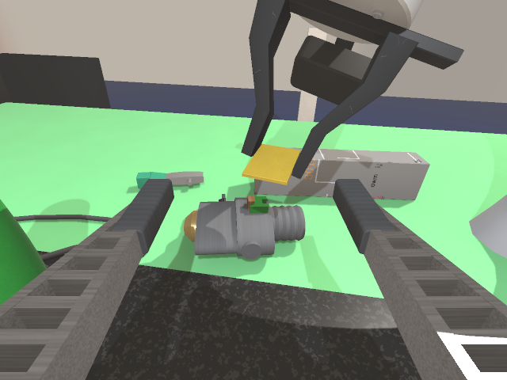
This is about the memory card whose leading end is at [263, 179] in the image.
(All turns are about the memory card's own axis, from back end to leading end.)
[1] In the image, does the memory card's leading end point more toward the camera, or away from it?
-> Toward

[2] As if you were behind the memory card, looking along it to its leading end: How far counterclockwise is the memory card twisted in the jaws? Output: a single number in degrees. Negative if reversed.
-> -16

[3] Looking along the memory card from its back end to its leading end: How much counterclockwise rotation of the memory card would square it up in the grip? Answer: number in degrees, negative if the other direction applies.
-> 16

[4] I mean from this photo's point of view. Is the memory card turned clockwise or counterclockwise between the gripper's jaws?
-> Counterclockwise
